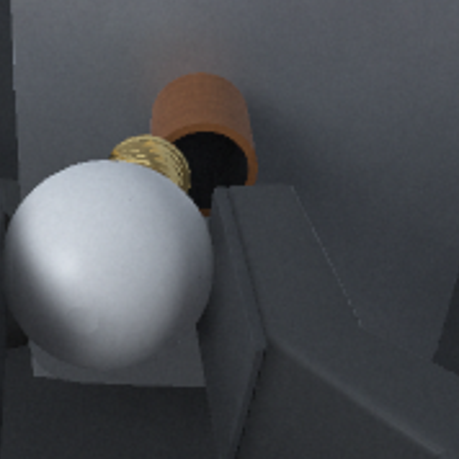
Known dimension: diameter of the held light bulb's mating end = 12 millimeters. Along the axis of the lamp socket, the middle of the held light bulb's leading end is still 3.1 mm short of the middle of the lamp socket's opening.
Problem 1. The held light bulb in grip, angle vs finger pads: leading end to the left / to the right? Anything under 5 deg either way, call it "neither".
Right

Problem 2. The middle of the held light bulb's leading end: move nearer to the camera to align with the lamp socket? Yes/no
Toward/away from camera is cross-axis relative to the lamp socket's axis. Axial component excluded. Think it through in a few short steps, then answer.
Leading end at [148, 174], lamp socket at [203, 171]
Gap along the axis ≈ 3.1 mm
Pushed straight in, it lands at [148, 163]
Its miss has a component of 8.7 px nearer to the camera
Scale that way ≈ 6.22 px/mm
Offset = 8.7 / 6.22 = 1.4 mm
Final answer: No

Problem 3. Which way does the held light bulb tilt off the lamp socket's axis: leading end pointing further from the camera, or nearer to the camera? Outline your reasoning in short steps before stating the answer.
Leading end at [148, 174]
30 mm back along its center line: [99, 283]
If it were straight, that would be at [139, 318]
The difference has a component of 31.1 px nearer to the camera
At about 7.35 px/mm, that's 31.1 / 7.35 = 4.2 mm
Its back end leans asin(4.2 / 30) = 8° that way, so its leading end points further from the camera
Final answer: Further

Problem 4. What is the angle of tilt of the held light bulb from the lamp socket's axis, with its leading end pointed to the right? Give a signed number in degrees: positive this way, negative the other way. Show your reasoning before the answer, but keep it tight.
Leading end at [148, 174]
30 mm back along its center line: [99, 283]
If it were straight, that would be at [139, 318]
The difference has a component of 39.9 px to the left
At about 9.63 px/mm, that's 39.9 / 9.63 = 4.1 mm
Its back end leans asin(4.1 / 30) = 8° that way, so its leading end points to the right
Final answer: 8
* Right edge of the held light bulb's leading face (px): [190, 176]
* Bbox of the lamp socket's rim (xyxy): [158, 131, 248, 209]
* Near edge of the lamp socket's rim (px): [203, 131]
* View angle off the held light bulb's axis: 24 deg
